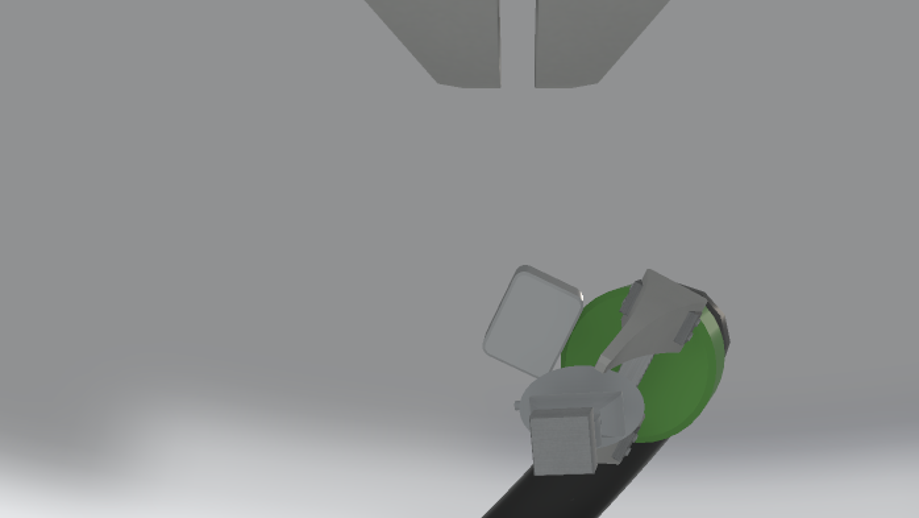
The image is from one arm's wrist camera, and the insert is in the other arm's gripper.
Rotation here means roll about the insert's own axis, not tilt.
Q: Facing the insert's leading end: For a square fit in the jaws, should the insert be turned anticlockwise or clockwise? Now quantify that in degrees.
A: clockwise, 31°
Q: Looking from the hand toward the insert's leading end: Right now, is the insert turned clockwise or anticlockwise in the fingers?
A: clockwise
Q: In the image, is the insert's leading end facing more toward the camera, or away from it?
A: toward
